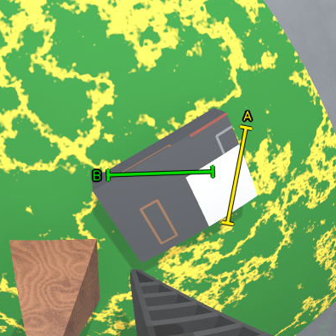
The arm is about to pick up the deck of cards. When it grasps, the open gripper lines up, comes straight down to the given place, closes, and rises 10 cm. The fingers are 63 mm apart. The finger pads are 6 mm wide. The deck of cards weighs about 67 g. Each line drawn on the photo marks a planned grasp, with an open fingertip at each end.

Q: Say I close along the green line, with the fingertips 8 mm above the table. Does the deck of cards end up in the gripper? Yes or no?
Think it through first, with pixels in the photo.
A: Open fingertips: (108, 175) and (212, 171)
Way in: a finger hits the deck of cards at (217, 181).
Answer: No
